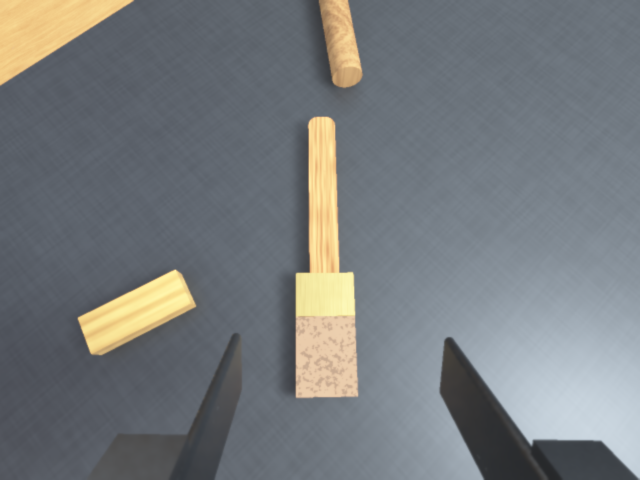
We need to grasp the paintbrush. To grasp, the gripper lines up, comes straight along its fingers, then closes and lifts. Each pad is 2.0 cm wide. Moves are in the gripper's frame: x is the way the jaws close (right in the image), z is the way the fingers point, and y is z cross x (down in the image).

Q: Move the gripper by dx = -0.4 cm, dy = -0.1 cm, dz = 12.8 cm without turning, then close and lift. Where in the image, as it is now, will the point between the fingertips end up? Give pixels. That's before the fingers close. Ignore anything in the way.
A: (322, 257)

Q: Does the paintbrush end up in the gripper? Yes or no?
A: Yes
